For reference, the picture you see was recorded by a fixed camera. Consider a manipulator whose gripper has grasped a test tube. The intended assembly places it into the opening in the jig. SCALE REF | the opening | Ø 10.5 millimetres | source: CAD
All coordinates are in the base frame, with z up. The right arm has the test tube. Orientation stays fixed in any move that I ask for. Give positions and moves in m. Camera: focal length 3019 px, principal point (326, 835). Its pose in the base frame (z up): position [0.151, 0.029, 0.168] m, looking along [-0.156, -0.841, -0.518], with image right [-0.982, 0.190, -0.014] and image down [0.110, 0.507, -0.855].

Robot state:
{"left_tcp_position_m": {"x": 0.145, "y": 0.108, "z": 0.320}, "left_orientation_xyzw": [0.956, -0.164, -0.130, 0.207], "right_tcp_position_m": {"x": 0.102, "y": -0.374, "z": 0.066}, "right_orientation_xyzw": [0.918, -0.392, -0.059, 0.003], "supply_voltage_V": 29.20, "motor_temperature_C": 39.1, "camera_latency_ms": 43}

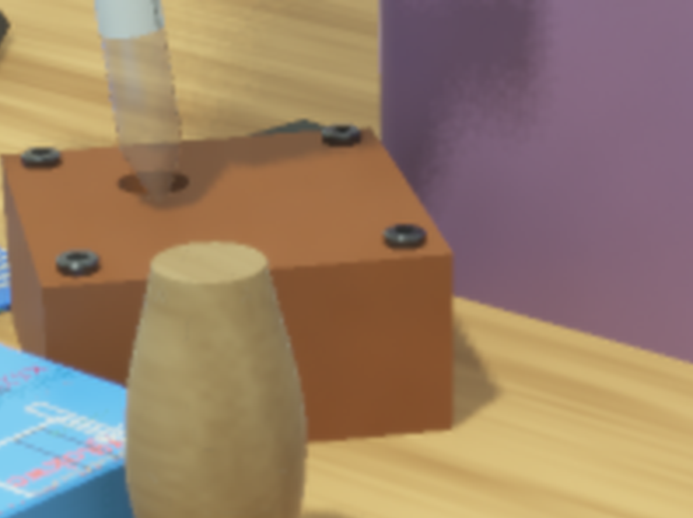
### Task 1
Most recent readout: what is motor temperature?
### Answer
39.1 C
